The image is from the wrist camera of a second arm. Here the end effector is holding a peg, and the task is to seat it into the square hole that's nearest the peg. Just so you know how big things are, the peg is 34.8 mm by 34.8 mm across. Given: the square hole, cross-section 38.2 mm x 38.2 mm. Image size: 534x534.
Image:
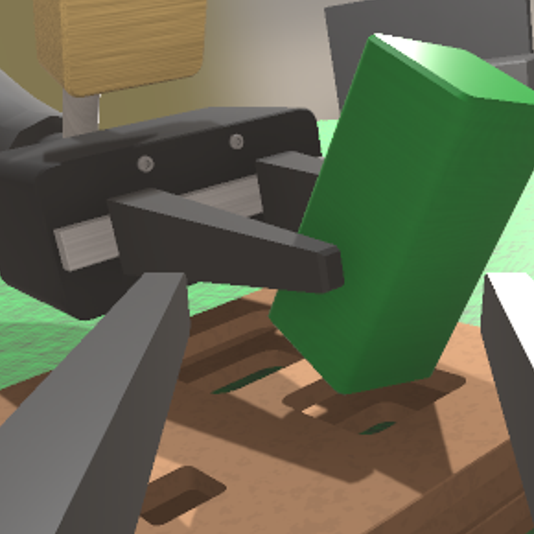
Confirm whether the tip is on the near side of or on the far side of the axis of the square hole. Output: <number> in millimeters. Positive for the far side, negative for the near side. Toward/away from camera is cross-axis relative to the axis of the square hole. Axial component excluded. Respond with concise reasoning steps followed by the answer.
Tip at [349, 348], square hole at [372, 390]
Gap along the axis ≈ 12.0 mm
Pushed straight in, it lands at [355, 388]
Its miss has a component of 4.2 px to the far side
Scale that way ≈ 1.55 px/mm
Offset = 4.2 / 1.55 = 2.7 mm
Final answer: 2.7
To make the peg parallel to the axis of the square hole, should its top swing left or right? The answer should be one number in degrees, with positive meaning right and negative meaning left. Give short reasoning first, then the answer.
Tip at [349, 348]
50 mm back along its center line: [420, 181]
If it were straight, that would be at [318, 161]
The difference has a component of 96.3 px right
At about 4.15 px/mm, that's 96.3 / 4.15 = 23.2 mm
Its top leans asin(23.2 / 50) = 28° that way, so its tip points left
Final answer: -28
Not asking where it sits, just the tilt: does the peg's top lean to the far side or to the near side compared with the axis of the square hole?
near side
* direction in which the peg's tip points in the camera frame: [-0.33, 0.81, 0.49]
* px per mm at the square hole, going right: 3.7
